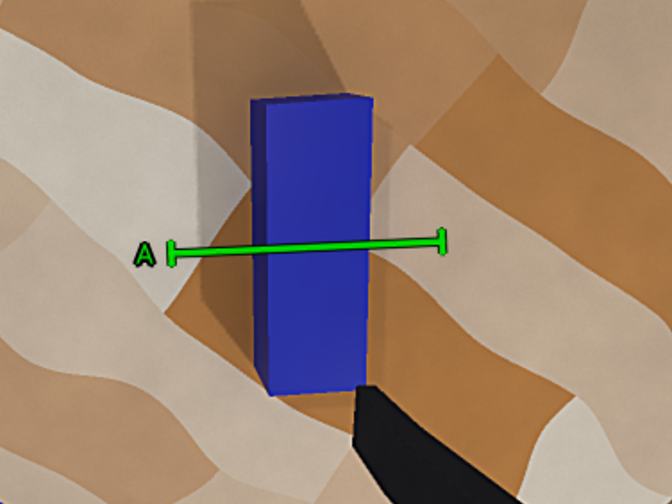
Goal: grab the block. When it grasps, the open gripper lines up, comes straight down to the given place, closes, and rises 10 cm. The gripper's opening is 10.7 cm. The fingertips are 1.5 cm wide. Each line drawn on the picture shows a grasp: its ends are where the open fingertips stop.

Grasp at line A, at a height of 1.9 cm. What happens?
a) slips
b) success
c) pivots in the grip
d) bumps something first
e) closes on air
b
